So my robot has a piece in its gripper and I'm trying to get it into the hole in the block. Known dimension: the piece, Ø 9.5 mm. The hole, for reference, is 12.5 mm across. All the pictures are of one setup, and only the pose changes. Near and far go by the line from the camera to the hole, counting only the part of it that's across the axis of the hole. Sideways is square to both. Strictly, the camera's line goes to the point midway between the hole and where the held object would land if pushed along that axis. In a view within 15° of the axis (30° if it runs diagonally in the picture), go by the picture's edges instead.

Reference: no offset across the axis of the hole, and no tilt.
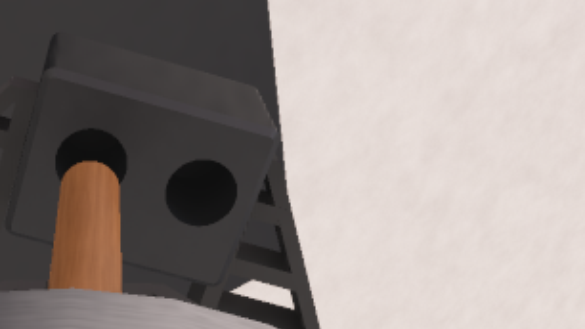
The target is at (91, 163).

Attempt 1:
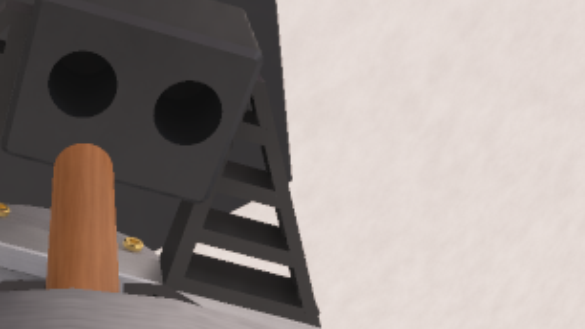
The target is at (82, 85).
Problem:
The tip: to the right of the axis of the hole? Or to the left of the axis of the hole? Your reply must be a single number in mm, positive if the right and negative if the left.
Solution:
+1
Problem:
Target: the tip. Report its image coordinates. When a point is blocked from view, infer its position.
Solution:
(83, 170)

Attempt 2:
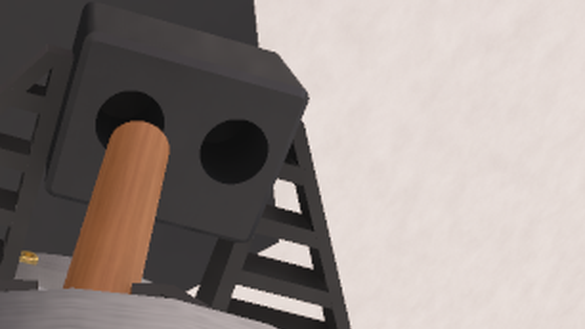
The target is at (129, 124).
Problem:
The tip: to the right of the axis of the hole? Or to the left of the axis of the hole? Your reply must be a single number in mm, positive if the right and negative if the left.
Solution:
+1
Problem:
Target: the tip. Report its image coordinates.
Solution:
(138, 148)

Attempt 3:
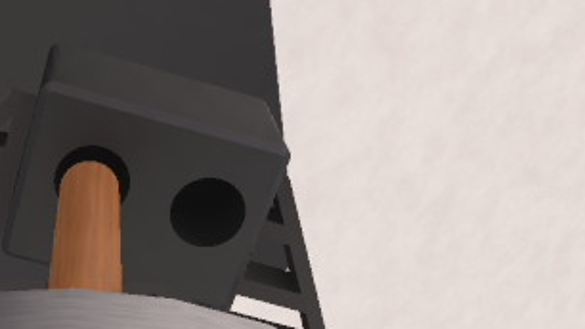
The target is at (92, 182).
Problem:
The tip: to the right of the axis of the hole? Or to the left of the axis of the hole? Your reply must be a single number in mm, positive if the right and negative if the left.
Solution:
0
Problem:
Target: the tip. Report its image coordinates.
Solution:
(89, 189)

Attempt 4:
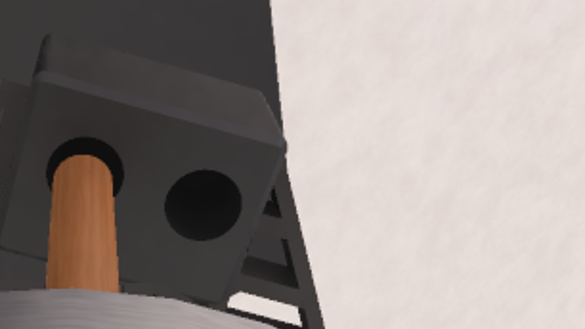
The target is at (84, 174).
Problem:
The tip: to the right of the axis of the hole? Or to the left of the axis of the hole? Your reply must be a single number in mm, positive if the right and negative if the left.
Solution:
0
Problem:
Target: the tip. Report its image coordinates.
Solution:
(82, 182)

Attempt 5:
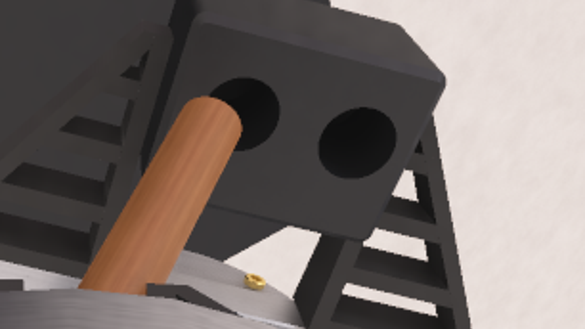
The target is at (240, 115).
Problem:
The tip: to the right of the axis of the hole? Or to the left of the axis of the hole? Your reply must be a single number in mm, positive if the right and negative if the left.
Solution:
-5
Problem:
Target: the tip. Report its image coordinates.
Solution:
(210, 123)

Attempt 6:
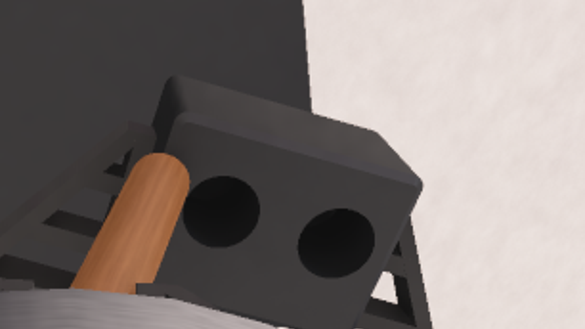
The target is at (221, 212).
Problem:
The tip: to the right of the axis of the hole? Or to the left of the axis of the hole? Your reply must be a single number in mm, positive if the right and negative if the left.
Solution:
-8
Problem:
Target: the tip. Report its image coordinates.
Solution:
(160, 181)

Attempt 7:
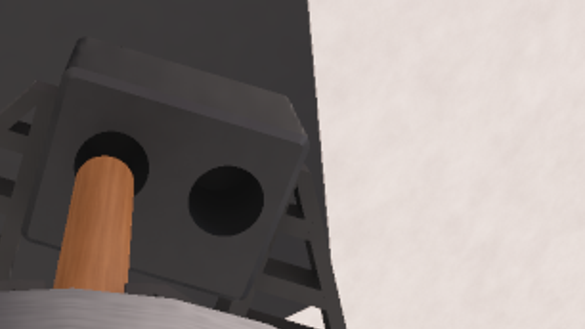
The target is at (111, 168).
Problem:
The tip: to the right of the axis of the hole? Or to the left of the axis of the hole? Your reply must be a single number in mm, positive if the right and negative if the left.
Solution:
-1
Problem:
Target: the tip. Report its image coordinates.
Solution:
(104, 184)
